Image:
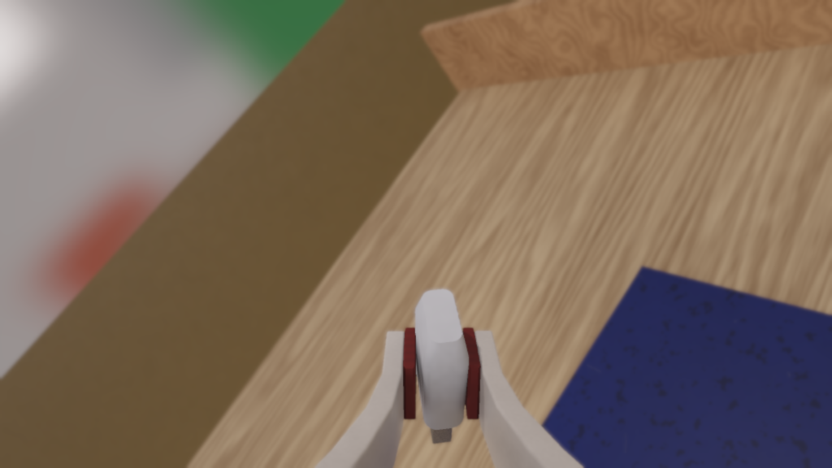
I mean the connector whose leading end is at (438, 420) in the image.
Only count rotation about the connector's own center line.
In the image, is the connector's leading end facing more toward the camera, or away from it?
away

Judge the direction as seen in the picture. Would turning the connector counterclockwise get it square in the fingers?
no

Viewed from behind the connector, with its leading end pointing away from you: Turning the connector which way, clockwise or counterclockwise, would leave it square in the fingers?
clockwise
